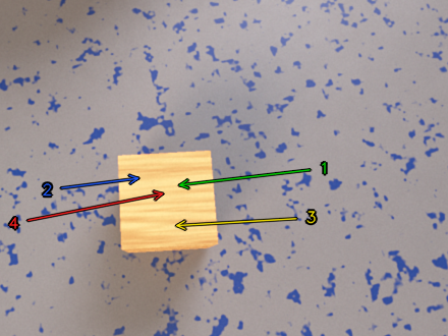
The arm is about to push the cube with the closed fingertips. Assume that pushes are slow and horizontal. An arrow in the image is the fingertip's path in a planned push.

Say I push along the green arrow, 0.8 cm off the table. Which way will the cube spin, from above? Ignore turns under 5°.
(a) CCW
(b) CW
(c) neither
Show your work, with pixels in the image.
The push goes from (309, 169) to (179, 185).
In the image, it goes mostly left.
The center of mass is at (166, 205).
The push's line passes above the center of mass.
Pushing left, above the center of mass, turns it counterclockwise.
Answer: a
